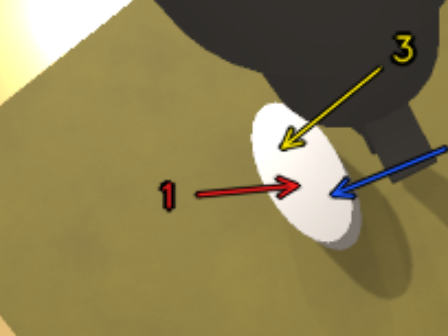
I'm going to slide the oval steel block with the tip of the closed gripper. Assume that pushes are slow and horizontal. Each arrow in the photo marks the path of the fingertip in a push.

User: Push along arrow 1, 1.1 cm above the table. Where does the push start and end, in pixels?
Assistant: From [198, 194] to [296, 185]

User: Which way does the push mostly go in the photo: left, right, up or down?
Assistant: right

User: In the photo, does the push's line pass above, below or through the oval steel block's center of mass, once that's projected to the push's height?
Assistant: Through it

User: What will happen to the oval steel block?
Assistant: It slides along with almost no turn.
